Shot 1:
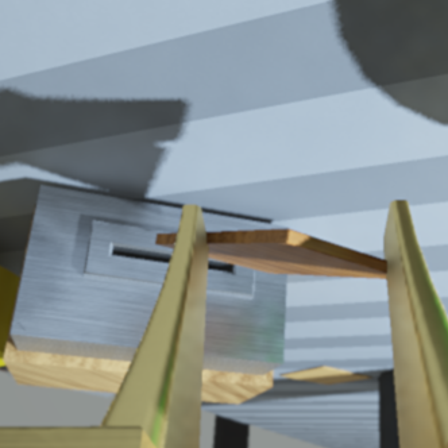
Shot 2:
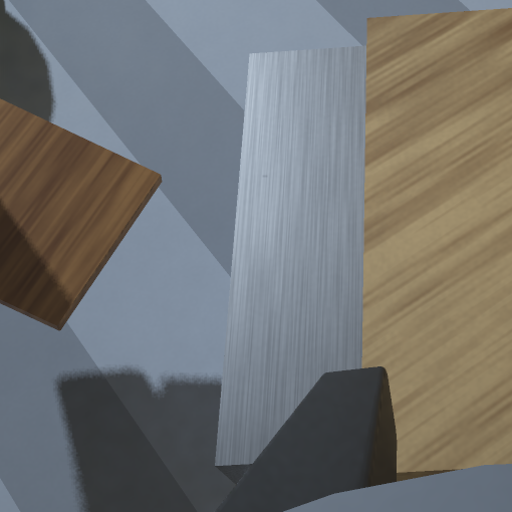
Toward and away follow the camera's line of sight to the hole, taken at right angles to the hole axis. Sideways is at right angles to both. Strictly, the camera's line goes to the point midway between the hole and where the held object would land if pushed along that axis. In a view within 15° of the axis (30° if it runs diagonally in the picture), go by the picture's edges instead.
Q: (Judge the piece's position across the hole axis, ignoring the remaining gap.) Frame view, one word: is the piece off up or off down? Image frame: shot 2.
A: up

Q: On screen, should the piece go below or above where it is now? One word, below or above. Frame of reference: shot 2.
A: below

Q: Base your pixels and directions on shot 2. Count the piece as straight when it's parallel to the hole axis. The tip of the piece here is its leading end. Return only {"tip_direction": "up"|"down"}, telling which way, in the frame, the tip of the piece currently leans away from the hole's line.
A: {"tip_direction": "down"}

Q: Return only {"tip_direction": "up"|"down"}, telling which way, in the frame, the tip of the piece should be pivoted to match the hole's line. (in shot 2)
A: {"tip_direction": "up"}

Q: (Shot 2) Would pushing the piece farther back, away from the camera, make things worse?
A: No

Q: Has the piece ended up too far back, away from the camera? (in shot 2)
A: No

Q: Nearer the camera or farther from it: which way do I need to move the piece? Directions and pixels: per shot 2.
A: Farther from it.

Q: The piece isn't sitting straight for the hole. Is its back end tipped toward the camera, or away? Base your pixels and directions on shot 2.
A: Toward
